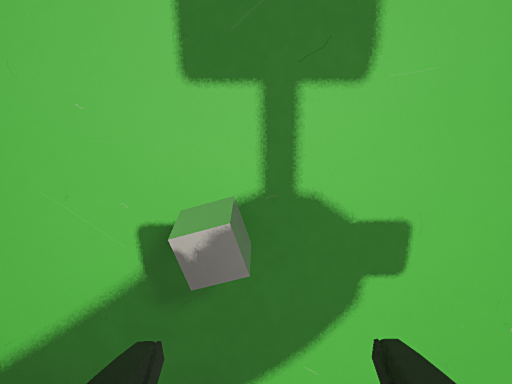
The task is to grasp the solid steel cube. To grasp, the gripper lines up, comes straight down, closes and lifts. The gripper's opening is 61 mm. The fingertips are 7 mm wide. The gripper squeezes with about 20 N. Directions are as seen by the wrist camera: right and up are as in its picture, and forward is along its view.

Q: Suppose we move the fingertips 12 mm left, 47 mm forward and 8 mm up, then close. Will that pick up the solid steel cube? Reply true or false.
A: false

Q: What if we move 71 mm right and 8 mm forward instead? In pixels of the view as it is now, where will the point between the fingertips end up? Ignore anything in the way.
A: (493, 338)

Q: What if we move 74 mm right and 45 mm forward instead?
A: (445, 303)
